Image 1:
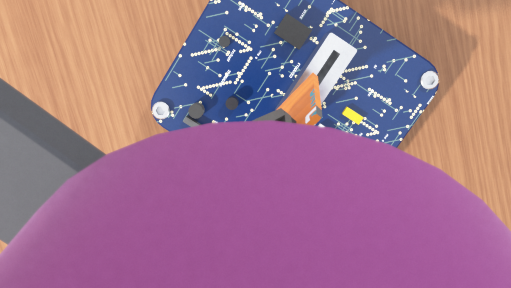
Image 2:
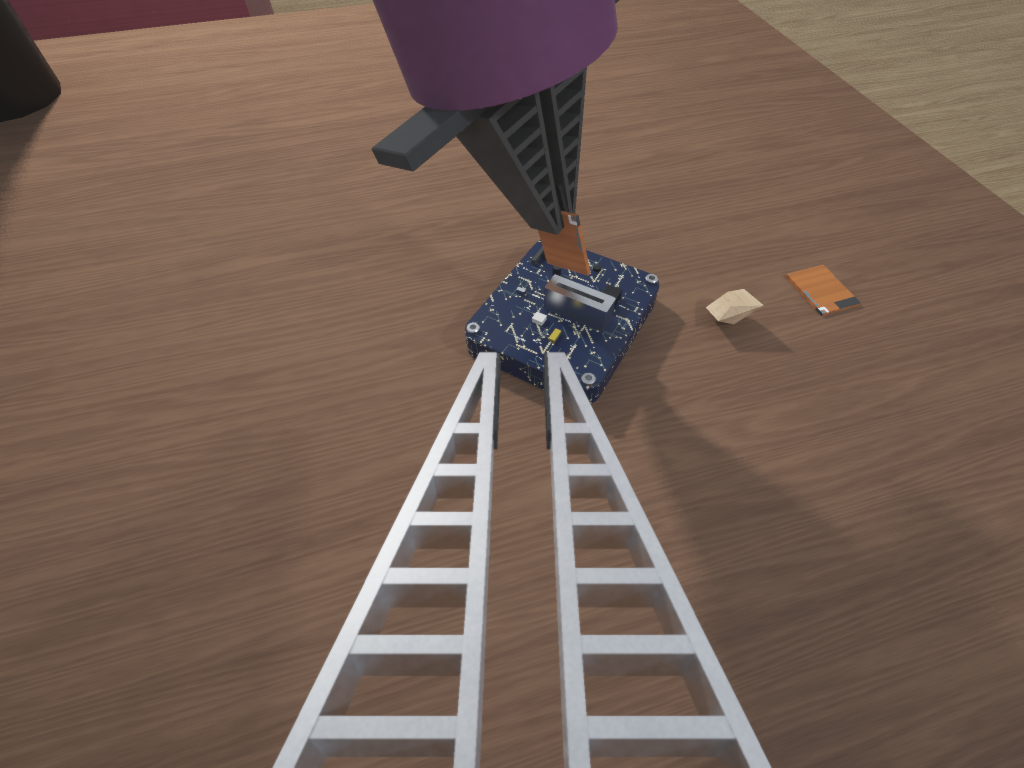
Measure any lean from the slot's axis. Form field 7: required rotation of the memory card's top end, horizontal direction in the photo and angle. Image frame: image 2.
Right, 15.1°
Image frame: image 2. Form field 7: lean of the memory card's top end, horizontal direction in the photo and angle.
Left, 15.1°
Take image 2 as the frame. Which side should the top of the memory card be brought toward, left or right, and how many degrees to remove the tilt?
Right, 15.1°
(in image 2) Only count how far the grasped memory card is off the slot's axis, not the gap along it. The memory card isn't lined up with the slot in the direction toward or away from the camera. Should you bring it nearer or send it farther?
Nearer
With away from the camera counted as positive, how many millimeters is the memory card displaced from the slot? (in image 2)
8 mm
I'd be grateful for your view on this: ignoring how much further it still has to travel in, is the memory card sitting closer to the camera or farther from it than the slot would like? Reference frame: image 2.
farther
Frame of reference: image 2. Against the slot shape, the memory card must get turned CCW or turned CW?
CCW
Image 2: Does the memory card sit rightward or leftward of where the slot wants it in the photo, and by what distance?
Leftward, 7 mm
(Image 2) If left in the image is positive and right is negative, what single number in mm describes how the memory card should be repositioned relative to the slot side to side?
-7 mm
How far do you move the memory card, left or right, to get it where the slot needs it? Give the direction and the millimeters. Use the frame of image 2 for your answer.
7 mm right
